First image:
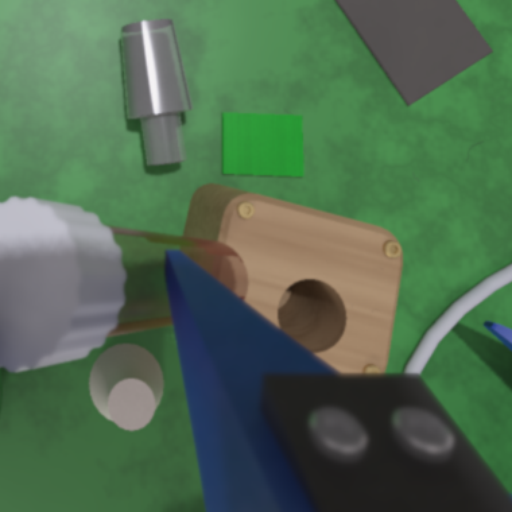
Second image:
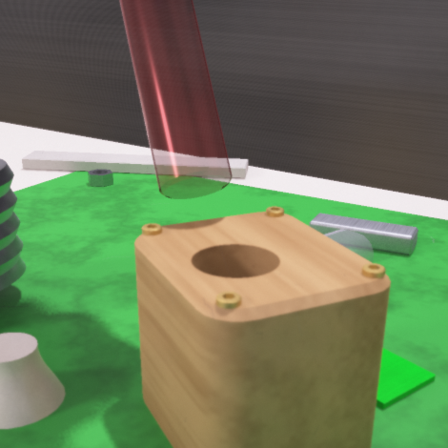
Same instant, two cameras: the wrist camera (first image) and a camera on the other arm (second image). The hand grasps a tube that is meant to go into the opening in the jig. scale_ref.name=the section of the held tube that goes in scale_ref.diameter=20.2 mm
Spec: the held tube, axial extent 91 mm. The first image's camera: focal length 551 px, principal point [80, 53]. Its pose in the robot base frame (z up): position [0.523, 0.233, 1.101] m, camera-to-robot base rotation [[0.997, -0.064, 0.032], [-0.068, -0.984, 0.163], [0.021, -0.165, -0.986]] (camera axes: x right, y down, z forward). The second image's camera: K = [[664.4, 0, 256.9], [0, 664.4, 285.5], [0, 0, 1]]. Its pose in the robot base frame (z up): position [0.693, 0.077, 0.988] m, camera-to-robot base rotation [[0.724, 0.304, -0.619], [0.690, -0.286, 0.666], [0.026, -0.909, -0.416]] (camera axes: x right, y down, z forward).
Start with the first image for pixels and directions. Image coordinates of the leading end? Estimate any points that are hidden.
[214, 277]
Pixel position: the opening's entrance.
[312, 315]
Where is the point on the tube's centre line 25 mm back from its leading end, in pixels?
[179, 278]
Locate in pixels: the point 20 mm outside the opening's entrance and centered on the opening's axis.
[345, 338]
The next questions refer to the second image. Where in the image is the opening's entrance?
[235, 260]
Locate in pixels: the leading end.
[196, 187]
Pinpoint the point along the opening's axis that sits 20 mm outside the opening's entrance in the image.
[236, 176]
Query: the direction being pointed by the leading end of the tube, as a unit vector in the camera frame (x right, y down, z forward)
[0.22, 0.97, -0.14]
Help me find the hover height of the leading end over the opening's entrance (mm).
8.0
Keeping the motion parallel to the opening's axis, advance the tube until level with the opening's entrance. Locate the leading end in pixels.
[197, 215]
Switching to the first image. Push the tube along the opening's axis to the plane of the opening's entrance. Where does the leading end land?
[207, 271]
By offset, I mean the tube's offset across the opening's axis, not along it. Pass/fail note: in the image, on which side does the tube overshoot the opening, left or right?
Left
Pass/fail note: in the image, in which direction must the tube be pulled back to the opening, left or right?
Right
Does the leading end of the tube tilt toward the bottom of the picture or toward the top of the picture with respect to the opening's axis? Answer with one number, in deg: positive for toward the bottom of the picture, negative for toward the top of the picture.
10
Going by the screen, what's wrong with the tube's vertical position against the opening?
It's high
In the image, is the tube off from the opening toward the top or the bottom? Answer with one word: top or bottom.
top
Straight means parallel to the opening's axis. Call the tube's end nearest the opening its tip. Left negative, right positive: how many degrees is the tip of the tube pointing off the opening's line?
34°
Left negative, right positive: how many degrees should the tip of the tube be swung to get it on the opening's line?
-34°
